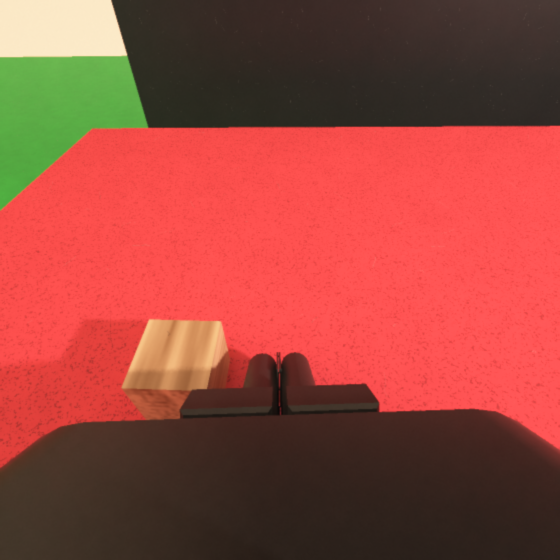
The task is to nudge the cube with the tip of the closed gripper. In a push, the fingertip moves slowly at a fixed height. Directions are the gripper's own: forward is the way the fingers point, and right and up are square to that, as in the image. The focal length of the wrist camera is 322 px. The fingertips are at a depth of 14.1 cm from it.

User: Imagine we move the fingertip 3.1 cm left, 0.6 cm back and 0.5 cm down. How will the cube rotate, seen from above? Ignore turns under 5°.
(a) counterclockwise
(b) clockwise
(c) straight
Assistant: b

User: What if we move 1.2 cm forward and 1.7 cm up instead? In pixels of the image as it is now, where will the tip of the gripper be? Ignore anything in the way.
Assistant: (277, 334)

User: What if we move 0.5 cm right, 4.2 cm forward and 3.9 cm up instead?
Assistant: (285, 283)

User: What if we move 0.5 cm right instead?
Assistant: (290, 378)

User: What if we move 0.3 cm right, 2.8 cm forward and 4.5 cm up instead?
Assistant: (282, 272)
